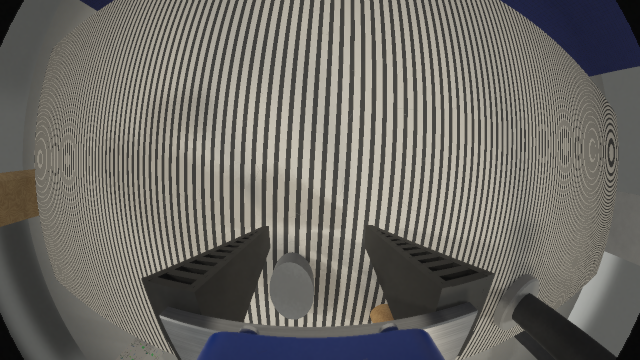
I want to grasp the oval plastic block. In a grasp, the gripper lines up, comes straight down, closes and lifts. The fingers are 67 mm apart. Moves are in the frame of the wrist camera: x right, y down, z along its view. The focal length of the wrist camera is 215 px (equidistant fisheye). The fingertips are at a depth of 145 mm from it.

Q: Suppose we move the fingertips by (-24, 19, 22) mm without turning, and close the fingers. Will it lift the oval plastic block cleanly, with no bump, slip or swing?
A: No.

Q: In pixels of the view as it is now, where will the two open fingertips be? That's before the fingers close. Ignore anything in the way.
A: (248, 250) and (329, 251)

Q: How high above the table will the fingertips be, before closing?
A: 5 mm
